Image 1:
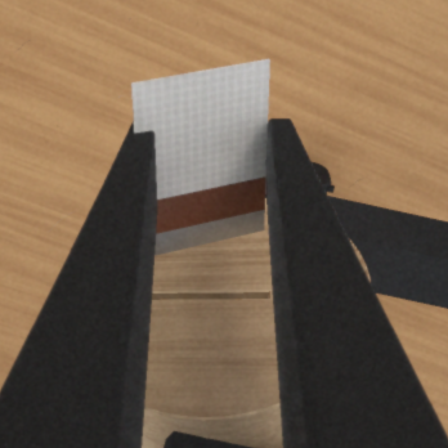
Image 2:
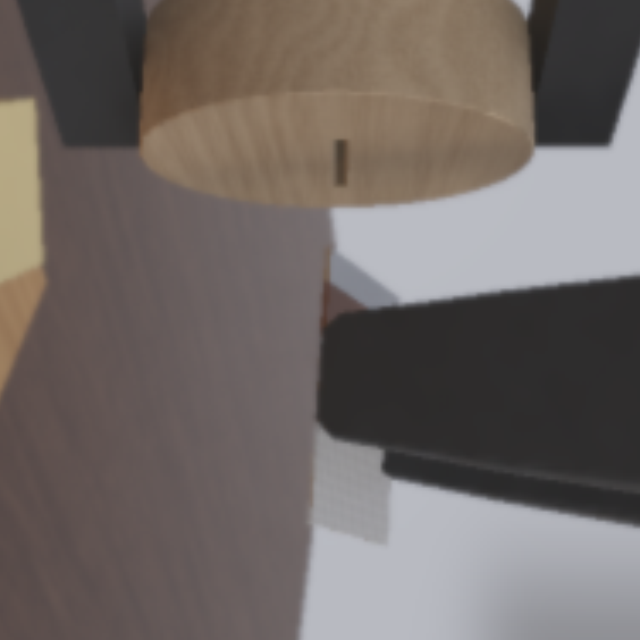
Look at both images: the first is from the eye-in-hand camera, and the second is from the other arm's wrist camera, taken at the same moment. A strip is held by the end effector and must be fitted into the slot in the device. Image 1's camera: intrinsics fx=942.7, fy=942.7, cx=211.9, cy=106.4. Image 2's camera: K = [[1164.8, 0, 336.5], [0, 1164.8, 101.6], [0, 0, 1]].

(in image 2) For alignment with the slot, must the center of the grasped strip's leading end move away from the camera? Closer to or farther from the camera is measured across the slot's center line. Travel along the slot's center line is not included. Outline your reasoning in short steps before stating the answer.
Image 2: tip at (364, 273), slot at (340, 165)
Image 1: tip at (203, 242), slot at (206, 294)
Let g be the gap along the axis, d the offset away from image 2's camera, and s the offset to the right in image 2
s ≈ 2.9 mm
In image 2 it looks 13.0 mm out along the axis: 0.96 g + 0.28 d = 13.0
In image 1 it looks 0.9 mm across the axis (right is positive): -0.97 d - 0.24 s = 0.9
Solving: g = 14.0 mm, d = -1.6 mm
Final answer: Yes
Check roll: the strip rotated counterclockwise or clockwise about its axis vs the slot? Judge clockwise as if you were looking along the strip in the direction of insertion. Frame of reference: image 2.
Counterclockwise
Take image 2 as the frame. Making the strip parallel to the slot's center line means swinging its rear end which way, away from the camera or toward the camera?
Away
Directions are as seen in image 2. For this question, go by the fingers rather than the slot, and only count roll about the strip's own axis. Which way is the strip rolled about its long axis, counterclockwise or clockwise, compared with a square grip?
Counterclockwise
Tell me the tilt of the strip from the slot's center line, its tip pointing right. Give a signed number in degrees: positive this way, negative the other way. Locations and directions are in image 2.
+4
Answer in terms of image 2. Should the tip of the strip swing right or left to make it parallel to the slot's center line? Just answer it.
Left
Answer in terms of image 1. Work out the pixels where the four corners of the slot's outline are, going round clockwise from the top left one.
(146, 292), (268, 290), (268, 297), (145, 298)
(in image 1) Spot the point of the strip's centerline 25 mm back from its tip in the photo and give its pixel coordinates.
(202, 100)
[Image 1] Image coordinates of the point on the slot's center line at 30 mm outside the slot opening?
(178, 146)
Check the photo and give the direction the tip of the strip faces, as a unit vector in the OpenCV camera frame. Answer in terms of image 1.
[0.00, 0.85, 0.52]
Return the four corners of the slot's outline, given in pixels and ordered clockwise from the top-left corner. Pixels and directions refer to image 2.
(334, 140), (346, 140), (345, 186), (334, 186)
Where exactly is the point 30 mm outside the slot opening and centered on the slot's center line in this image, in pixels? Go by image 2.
(340, 413)
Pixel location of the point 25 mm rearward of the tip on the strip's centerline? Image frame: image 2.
(352, 492)
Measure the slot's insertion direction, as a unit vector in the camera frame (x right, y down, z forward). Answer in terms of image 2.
[0.00, -0.94, 0.33]
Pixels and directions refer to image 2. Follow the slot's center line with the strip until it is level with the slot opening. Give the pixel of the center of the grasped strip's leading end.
(363, 161)
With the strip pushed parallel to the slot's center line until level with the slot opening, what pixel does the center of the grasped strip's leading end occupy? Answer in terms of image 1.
(215, 308)
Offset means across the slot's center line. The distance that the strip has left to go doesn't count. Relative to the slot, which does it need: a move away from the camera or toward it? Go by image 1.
away
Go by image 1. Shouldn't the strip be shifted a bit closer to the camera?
No
